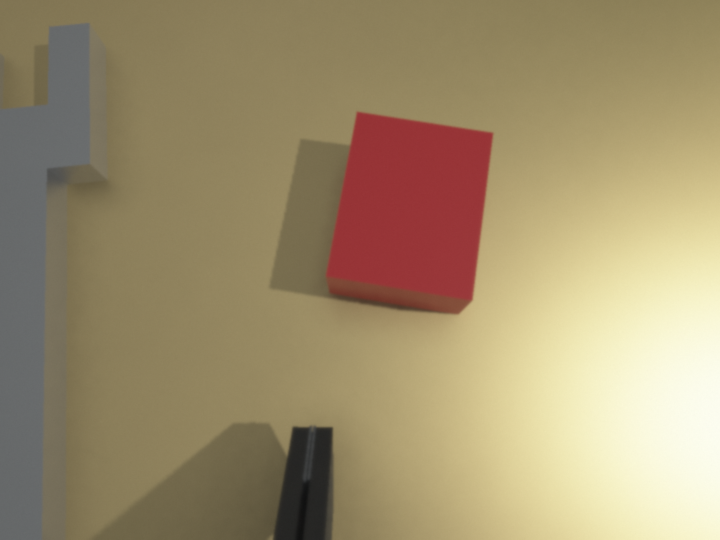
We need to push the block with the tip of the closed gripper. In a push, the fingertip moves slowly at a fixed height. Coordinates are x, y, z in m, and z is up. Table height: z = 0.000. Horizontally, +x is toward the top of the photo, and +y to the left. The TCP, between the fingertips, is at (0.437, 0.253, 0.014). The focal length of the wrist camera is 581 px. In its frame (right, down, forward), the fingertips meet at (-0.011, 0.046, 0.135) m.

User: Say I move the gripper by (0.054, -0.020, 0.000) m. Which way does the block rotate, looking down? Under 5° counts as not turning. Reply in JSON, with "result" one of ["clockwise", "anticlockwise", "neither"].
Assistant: {"result": "neither"}

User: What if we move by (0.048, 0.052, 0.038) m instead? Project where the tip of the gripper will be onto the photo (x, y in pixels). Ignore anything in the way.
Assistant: (28, 213)
